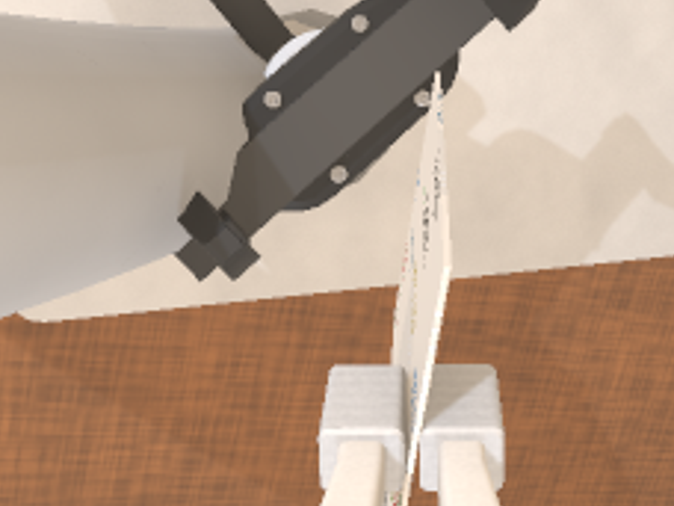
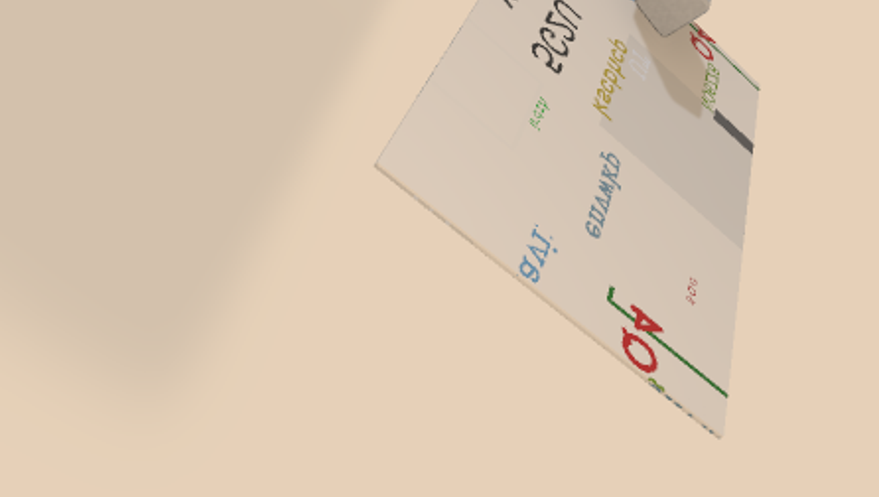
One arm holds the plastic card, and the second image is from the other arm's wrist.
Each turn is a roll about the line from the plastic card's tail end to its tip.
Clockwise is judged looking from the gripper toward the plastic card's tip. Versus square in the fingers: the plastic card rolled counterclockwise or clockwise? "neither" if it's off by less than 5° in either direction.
clockwise
